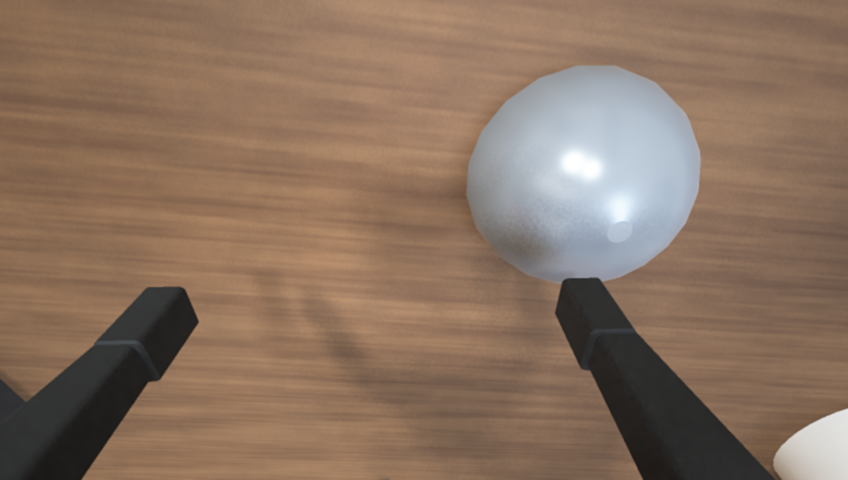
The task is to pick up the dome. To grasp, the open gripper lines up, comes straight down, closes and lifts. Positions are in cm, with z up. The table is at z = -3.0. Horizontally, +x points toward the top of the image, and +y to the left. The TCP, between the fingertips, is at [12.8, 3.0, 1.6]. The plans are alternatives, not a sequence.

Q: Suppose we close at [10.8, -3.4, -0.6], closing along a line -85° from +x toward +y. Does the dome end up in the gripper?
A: No.

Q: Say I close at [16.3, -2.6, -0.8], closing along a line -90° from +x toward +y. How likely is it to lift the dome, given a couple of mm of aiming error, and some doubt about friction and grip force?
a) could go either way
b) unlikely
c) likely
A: b

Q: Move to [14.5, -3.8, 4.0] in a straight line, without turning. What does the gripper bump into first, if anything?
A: Nothing
